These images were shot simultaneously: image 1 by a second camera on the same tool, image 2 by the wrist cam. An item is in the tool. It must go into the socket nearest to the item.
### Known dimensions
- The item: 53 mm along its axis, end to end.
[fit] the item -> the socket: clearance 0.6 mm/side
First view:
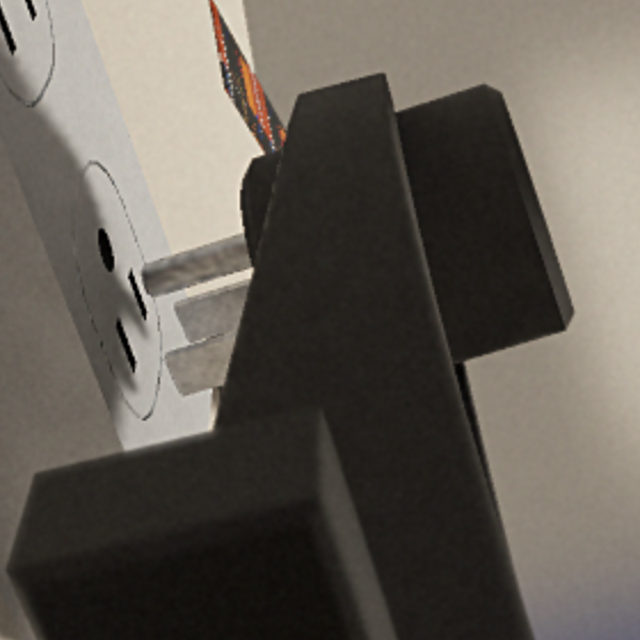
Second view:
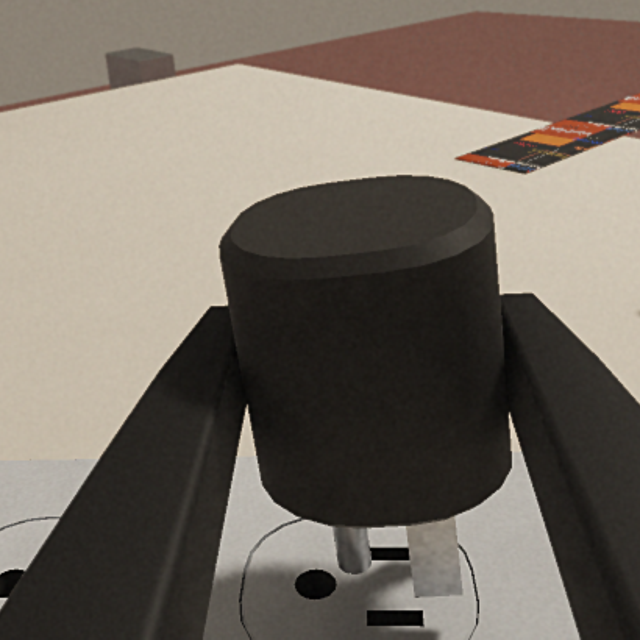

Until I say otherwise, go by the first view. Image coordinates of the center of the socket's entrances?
[120, 287]
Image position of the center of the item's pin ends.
[162, 317]
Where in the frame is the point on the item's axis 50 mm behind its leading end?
[516, 207]
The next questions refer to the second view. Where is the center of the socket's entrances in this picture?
[356, 584]
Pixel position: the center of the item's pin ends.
[397, 562]
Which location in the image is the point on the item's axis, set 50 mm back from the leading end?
[353, 234]
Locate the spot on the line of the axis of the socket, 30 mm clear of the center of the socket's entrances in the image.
[344, 402]
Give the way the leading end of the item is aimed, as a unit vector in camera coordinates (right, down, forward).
[0.17, 0.93, 0.33]
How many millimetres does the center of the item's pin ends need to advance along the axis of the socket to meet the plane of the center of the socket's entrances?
4.1 mm
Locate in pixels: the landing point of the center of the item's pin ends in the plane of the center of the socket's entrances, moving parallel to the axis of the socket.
[398, 586]
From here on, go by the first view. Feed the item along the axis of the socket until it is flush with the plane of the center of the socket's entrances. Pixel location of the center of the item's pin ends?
[133, 325]
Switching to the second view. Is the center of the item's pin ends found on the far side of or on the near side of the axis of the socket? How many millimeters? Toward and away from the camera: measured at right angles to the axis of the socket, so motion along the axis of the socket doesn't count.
near side, 0.4 mm
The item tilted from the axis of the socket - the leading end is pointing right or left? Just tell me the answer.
right
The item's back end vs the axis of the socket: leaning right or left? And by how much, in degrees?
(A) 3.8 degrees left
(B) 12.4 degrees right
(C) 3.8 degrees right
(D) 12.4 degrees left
A
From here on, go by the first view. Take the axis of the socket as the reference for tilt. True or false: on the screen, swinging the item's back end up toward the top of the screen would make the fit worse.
True
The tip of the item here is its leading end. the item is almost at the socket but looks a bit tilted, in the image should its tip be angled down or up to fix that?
its tip should be angled up.
